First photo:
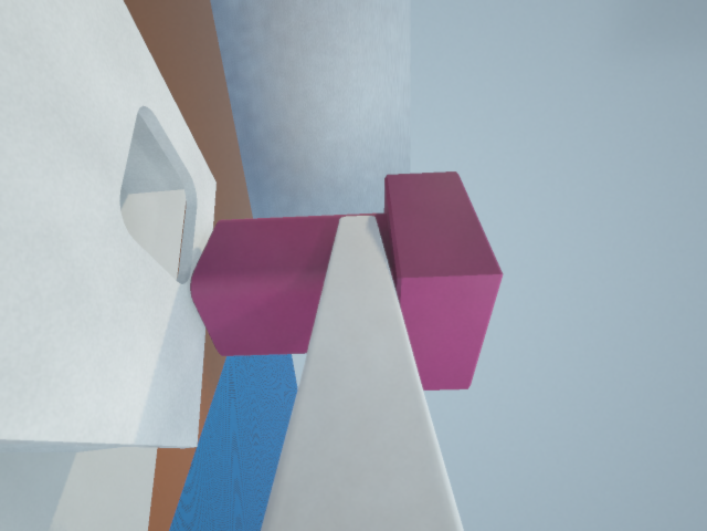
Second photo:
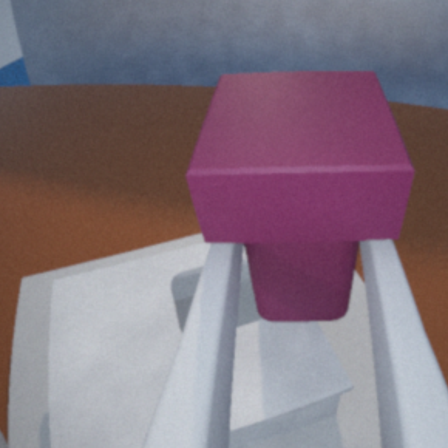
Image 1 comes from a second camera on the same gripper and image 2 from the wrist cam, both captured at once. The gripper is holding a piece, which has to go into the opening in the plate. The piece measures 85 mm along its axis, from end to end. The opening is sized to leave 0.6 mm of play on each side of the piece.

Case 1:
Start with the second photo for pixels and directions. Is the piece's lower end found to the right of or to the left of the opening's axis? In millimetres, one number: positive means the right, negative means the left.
38

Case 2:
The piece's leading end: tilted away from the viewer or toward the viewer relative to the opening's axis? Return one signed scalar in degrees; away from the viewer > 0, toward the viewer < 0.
5

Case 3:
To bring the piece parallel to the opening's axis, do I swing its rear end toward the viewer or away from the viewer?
away

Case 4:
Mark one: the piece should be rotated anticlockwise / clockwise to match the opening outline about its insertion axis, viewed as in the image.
anticlockwise

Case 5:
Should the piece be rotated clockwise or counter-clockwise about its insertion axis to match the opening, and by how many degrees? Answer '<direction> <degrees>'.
counter-clockwise 22

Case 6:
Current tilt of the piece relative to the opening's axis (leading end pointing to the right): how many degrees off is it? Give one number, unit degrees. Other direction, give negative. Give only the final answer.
1
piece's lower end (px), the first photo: (220, 287)
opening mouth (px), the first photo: (167, 200)
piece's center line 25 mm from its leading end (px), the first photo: (291, 284)
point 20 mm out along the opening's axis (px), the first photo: (239, 194)
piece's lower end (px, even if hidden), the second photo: (302, 284)
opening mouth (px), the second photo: (216, 295)
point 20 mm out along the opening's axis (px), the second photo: (209, 264)
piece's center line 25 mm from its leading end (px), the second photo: (301, 248)
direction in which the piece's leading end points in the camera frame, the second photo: [0.03, 0.75, 0.66]
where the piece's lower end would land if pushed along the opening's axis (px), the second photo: (302, 290)
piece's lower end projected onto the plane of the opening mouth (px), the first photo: (209, 288)

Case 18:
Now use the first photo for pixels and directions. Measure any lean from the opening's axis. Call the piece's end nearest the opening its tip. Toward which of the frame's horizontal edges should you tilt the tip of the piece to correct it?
Toward the bottom edge
